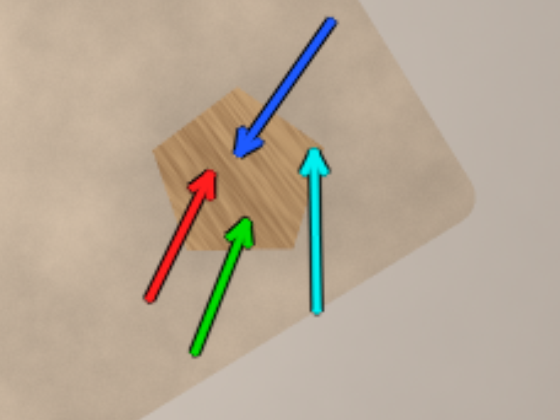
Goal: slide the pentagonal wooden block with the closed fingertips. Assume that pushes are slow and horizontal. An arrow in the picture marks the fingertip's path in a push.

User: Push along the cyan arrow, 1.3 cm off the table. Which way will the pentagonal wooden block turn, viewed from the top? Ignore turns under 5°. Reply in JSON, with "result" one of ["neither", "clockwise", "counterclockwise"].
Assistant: {"result": "counterclockwise"}
